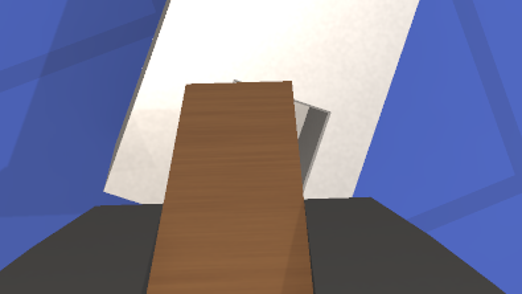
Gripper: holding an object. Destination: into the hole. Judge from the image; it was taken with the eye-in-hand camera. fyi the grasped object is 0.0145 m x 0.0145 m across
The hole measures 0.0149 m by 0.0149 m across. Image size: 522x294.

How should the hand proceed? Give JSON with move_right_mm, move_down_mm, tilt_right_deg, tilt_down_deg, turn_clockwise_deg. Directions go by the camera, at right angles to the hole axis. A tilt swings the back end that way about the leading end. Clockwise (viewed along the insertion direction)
{"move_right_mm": 4.5, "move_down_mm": 4.1, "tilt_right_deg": 5, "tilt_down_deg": -12, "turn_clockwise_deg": 21}
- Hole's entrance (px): (265, 145)
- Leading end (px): (240, 132)
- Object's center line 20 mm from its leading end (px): (238, 199)
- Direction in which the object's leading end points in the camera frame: [-0.03, -0.19, 0.98]
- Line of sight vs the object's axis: 23 deg
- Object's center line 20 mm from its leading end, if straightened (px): (251, 166)
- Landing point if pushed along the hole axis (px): (235, 118)
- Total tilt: 13 deg
